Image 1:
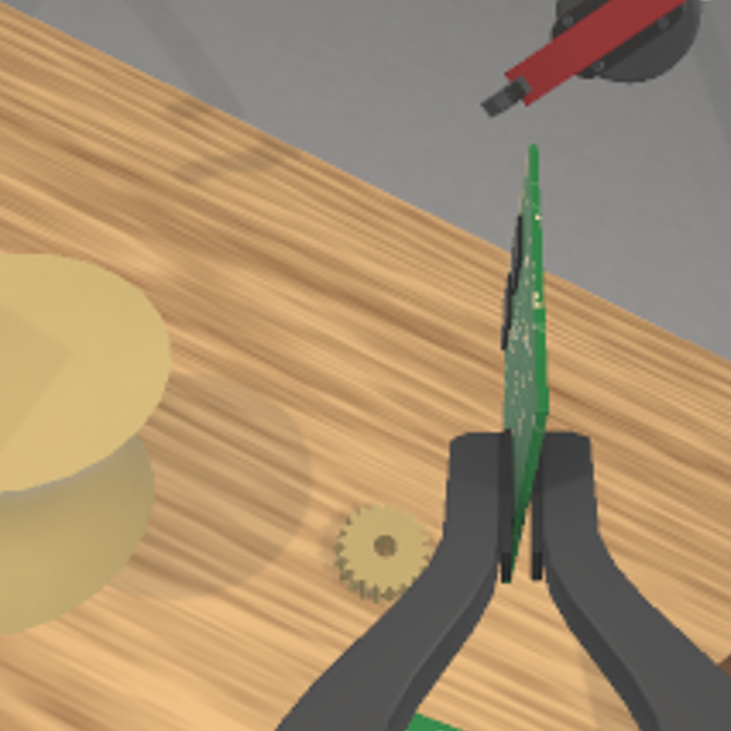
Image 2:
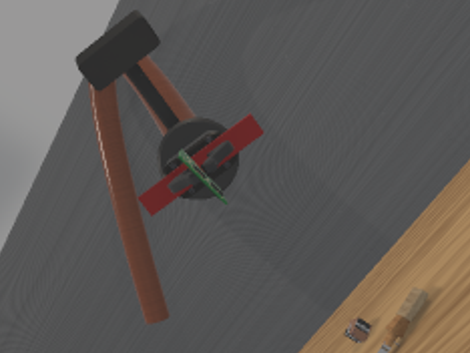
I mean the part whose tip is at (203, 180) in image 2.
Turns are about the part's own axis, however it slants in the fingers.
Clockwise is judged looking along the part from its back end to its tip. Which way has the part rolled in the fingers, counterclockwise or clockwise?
Clockwise
